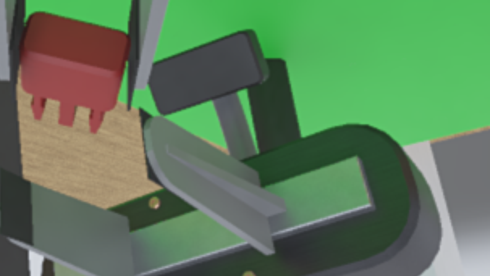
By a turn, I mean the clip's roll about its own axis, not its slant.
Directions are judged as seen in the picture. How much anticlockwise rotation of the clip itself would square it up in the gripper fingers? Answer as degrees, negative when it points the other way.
+9.9

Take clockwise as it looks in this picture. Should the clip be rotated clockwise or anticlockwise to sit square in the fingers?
anticlockwise

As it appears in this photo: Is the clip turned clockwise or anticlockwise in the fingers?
clockwise

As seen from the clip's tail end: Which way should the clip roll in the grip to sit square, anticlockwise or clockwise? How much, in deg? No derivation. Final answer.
9.9 deg anticlockwise
